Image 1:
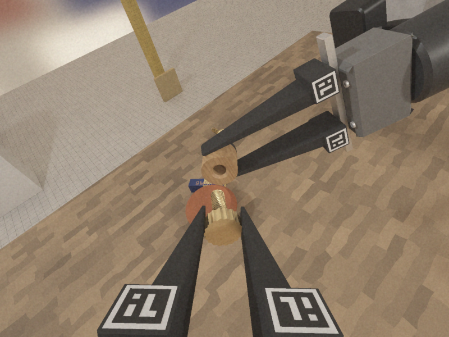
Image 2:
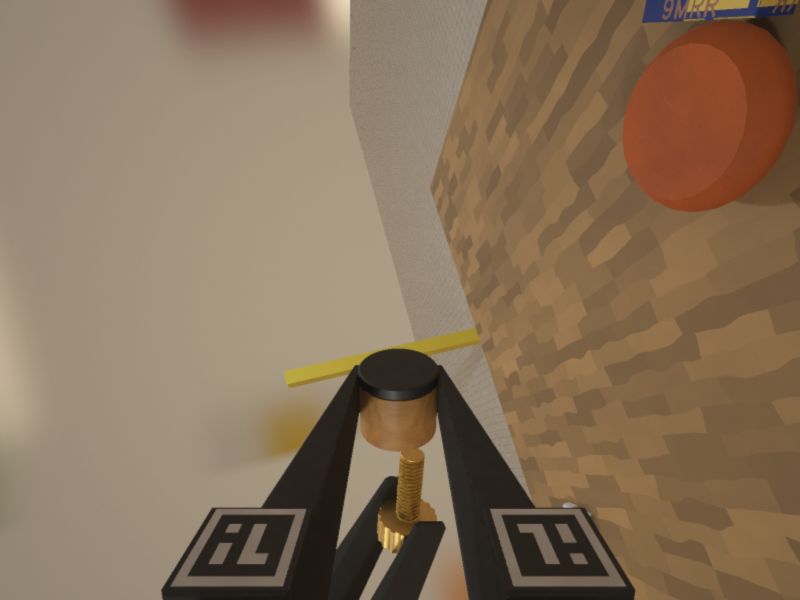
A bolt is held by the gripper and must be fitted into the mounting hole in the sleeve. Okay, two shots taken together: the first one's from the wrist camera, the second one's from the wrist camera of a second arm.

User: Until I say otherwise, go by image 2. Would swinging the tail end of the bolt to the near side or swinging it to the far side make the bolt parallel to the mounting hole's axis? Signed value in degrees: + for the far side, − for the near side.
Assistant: 10
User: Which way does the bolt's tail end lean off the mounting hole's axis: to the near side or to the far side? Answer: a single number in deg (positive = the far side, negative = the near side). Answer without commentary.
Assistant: -10
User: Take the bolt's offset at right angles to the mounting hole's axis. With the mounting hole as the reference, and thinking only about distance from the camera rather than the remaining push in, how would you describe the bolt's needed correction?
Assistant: Closer to the camera
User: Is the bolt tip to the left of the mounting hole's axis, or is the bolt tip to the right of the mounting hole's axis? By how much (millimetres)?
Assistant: Right, 5.5 mm
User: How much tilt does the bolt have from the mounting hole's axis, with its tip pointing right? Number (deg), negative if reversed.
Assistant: 3
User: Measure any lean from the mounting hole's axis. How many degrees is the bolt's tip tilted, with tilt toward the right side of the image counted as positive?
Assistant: 3°
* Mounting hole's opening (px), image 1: (219, 171)
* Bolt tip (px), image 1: (217, 194)
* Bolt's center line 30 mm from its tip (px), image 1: (222, 224)
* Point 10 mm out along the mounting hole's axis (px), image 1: (219, 180)
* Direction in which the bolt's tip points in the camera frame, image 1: [-0.13, -0.55, 0.83]
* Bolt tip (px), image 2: (412, 453)
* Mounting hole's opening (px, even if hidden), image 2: (398, 425)
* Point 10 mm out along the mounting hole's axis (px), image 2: (398, 446)
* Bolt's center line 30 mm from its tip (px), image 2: (407, 519)
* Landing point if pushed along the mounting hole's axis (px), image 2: (413, 417)
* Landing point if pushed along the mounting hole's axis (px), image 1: (217, 178)
